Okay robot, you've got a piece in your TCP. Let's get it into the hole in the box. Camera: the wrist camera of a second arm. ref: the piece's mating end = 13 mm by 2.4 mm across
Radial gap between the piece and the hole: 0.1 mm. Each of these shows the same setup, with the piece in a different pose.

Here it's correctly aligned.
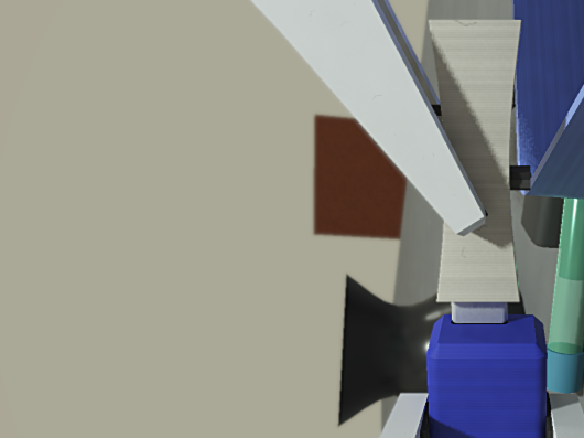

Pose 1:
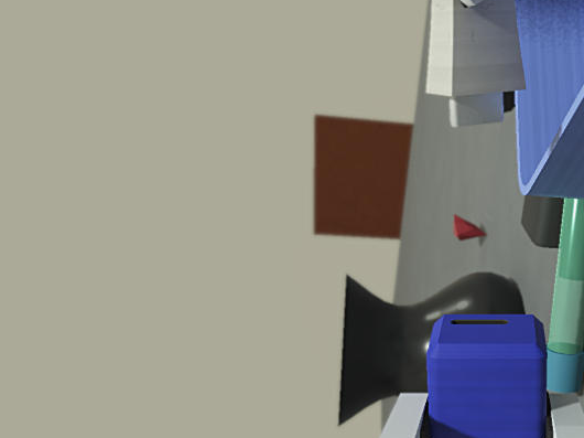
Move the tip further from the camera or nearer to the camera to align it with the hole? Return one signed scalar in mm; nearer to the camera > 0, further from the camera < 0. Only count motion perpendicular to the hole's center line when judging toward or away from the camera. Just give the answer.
0.0
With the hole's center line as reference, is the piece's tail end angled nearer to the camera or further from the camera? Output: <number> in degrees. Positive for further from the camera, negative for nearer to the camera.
-2
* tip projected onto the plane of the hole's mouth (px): [479, 322]
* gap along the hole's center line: 45.6 mm

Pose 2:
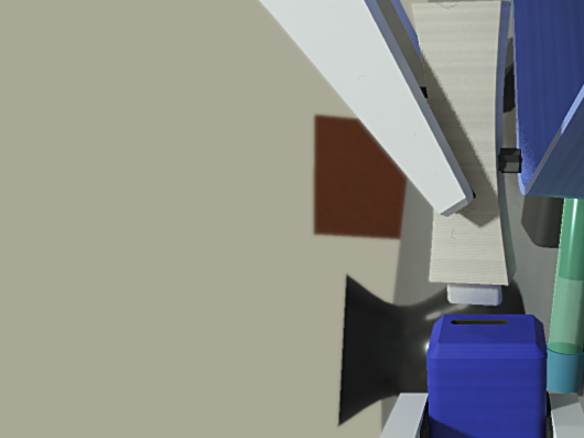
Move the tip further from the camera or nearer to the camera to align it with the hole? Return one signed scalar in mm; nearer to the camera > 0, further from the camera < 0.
+2.9
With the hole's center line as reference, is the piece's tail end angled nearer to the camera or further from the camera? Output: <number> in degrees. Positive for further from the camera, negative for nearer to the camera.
-2
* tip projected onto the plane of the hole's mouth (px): [475, 317]
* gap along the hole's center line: 3.8 mm

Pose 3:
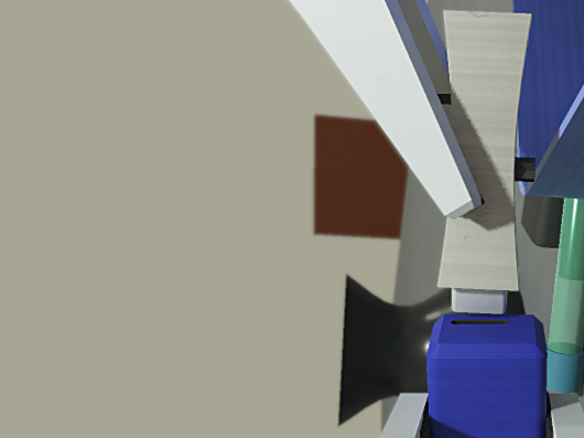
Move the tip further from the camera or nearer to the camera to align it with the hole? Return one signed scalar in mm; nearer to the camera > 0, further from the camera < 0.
+1.9
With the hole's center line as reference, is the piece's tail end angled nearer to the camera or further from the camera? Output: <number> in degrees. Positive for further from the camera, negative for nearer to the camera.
+5
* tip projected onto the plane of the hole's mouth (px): [478, 318]
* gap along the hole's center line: 1.8 mm

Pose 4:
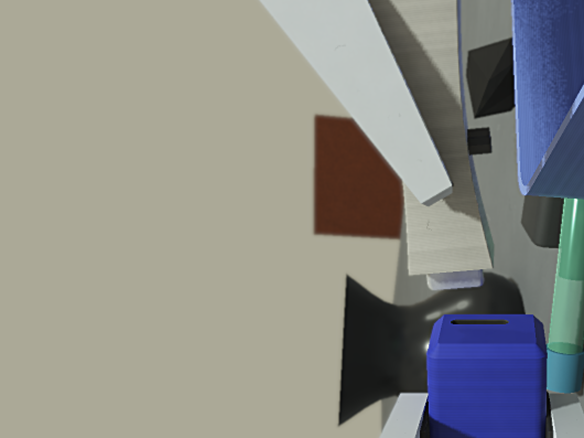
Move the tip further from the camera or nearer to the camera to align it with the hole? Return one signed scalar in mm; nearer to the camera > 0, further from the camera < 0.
-0.5
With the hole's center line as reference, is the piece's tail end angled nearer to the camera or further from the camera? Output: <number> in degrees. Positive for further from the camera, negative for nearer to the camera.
-12
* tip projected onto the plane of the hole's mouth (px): [457, 323]
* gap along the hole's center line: 9.2 mm

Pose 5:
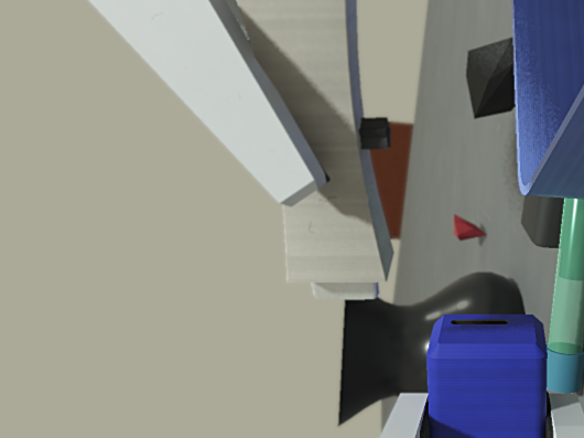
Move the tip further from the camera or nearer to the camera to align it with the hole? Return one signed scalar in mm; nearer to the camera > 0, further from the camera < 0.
-19.4
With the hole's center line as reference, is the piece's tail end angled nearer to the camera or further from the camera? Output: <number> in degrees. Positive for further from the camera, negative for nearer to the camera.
-15
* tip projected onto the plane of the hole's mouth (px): [351, 363]
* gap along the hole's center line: 14.5 mm

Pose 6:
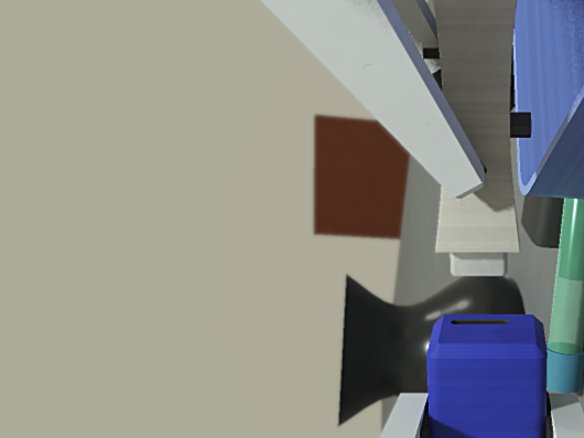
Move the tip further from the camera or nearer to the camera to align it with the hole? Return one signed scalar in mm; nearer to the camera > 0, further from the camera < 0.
0.0
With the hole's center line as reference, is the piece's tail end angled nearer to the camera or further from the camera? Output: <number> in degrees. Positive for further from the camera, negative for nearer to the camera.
0
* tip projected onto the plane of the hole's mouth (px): [479, 321]
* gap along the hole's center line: 11.7 mm

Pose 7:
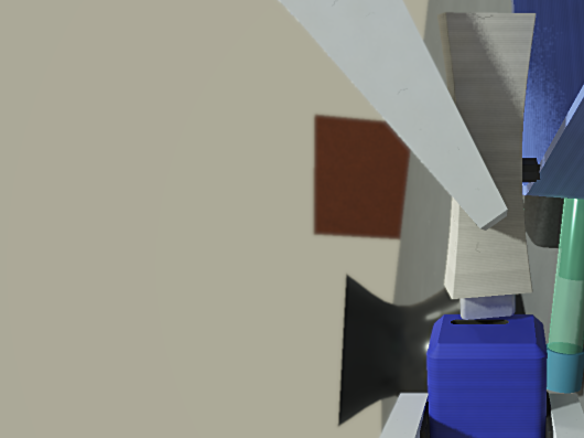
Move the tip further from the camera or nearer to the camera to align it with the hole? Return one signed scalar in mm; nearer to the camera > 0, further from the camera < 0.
-0.1
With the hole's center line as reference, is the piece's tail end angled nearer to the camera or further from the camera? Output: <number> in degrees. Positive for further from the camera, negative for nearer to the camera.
0
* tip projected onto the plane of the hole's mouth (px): [488, 322]
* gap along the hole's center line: 1.5 mm
